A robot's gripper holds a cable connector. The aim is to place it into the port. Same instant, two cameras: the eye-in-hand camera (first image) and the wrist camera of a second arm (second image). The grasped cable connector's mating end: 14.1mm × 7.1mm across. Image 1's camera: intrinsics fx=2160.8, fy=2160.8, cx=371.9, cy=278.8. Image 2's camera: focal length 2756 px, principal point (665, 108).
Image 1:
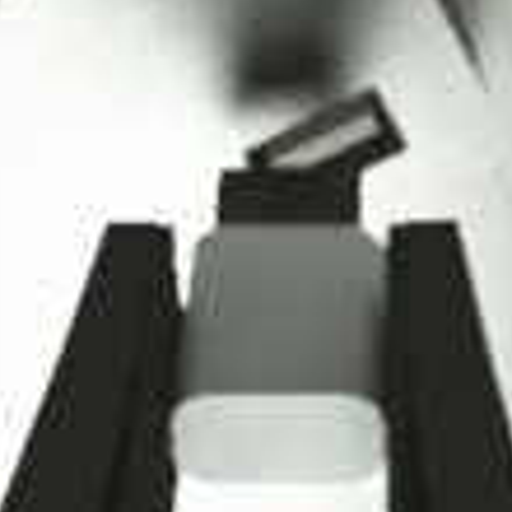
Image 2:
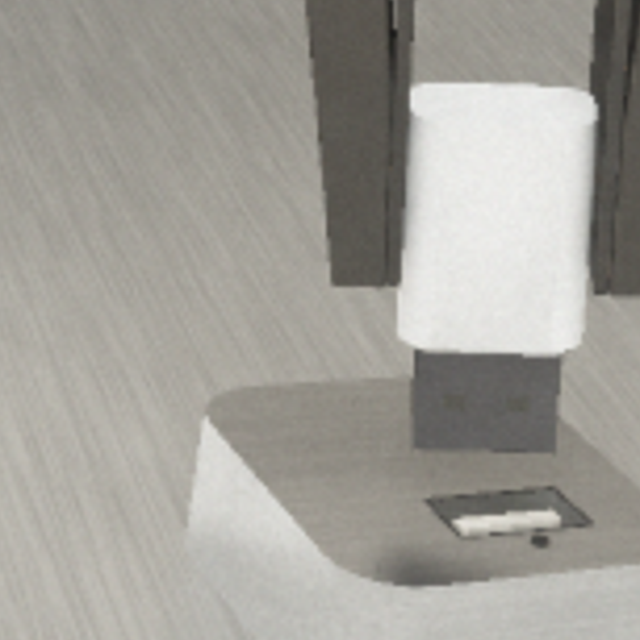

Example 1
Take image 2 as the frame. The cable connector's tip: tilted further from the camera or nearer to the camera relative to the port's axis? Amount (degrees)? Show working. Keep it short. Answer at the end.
If it were straight, the cable connector would be seen about 65° from end-on
It's seen about 61° from end-on
Its back end leans 65 - 61 = 4° nearer to the camera, so its tip points further from the camera
=> further, 4°
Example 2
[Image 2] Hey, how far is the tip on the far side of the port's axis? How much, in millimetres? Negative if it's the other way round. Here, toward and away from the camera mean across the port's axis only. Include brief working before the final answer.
Image 2: tip at (482, 435), port at (509, 512)
Image 1: tip at (291, 193), port at (325, 150)
Let g be the gap along the axis, d the offset away from image 2's camera, and s the offset to the right in image 2
s ≈ -4.1 mm
In image 2 it looks 7.0 mm out along the axis: 0.9 g + 0.44 d = 7.0
In image 1 it looks 3.5 mm out along the axis: 0.52 g - 0.83 d + 0.22 s = 3.5
Solving: g = 7.9 mm, d = -0.3 mm
=> -0.3
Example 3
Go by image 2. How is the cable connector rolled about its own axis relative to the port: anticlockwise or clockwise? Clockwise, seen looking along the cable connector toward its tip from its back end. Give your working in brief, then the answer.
Across its tip, its midline runs from (411, 433) to (553, 437)
Matched to the port, that would run from (418, 448) to (544, 422)
So it's rolled about 26° clockwise
=> clockwise
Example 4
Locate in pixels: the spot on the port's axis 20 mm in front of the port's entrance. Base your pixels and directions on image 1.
(345, 261)
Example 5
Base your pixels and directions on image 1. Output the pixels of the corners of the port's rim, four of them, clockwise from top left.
(244, 154), (373, 91), (405, 147), (278, 208)
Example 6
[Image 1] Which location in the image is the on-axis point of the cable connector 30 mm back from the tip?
(280, 396)
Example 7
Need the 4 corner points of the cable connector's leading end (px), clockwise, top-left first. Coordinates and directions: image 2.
(411, 416), (551, 420), (554, 455), (411, 450)
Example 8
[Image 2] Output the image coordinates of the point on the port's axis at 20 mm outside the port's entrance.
(543, 331)
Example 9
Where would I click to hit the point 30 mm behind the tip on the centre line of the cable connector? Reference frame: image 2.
(499, 159)
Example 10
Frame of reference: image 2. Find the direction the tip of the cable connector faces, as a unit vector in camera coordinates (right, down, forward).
[-0.08, 0.93, 0.37]
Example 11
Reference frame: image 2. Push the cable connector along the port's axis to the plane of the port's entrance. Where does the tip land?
(468, 506)
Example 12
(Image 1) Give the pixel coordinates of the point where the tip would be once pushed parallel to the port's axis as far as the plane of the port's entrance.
(284, 151)
